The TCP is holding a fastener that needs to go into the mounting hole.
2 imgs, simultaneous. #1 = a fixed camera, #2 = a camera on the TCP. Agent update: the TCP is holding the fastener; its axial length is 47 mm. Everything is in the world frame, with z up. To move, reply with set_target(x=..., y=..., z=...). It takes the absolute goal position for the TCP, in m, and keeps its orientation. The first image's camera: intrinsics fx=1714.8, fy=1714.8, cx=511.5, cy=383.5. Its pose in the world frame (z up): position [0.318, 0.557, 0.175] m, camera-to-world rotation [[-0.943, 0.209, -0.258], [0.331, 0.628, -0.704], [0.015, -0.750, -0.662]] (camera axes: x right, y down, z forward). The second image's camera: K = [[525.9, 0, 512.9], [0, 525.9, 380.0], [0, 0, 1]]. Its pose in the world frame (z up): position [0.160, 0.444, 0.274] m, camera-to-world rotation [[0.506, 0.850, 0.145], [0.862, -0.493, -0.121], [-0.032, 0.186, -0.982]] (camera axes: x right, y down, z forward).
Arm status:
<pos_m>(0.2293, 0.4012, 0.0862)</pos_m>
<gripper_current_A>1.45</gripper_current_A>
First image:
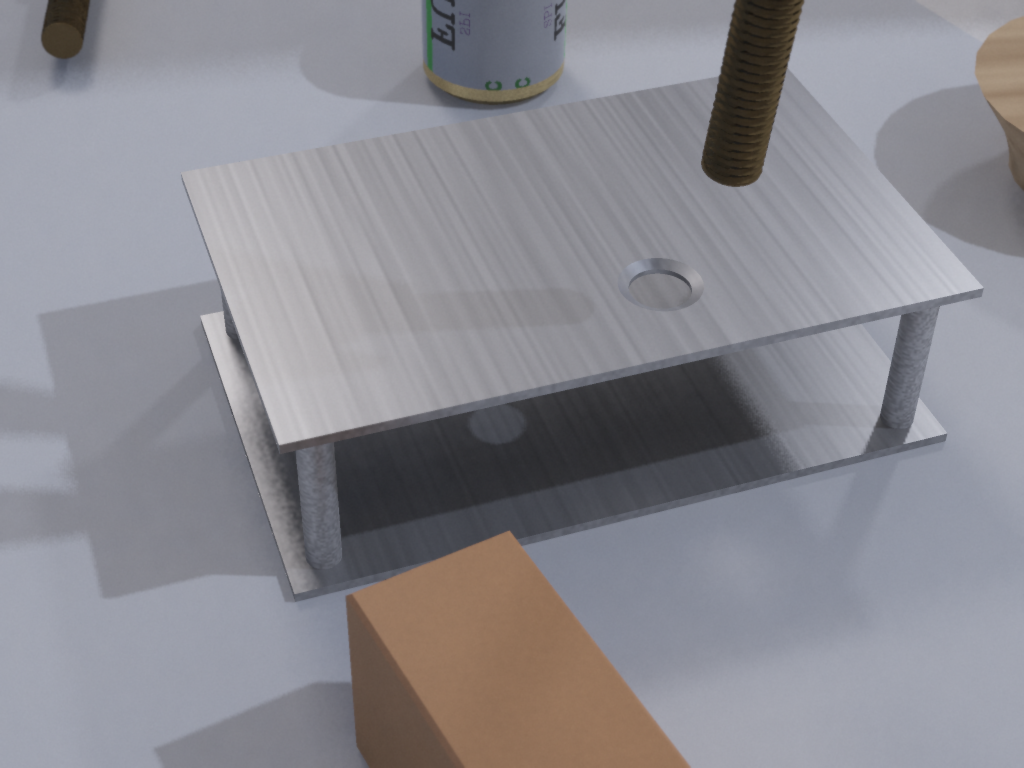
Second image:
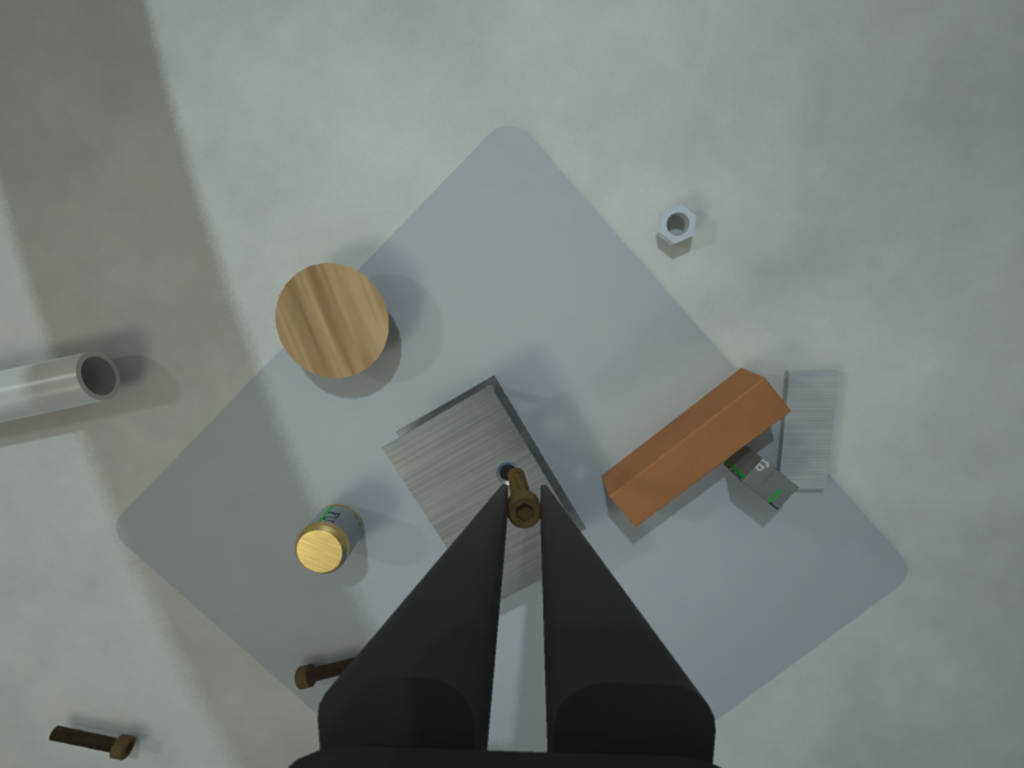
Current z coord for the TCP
0.0862

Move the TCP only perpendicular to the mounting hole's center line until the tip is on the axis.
set_target(x=0.2337, y=0.3933, z=0.0862)

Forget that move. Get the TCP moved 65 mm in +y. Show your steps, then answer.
Now at (0.2293, 0.4012, 0.0862)
Move by (0.0000, 0.0650, 0.0000)
x: 0.2293 + 0.0000 = 0.2293
y: 0.4012 + 0.0650 = 0.4662
z: 0.0862 + 0.0000 = 0.0862
Final answer: set_target(x=0.2293, y=0.4662, z=0.0862)
